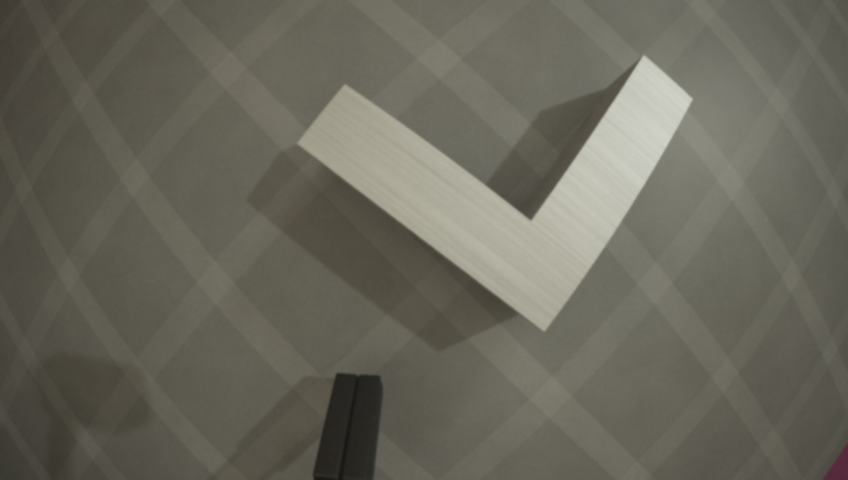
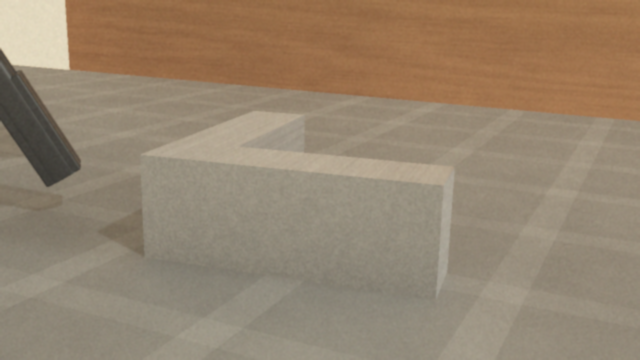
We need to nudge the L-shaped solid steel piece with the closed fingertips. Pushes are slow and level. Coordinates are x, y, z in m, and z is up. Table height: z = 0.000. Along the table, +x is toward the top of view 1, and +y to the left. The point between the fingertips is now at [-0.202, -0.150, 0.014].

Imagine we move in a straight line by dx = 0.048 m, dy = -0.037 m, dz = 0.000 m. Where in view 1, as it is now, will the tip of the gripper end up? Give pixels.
[481, 233]

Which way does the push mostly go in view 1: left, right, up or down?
up

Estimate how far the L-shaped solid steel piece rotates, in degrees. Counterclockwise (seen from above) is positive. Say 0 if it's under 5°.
0
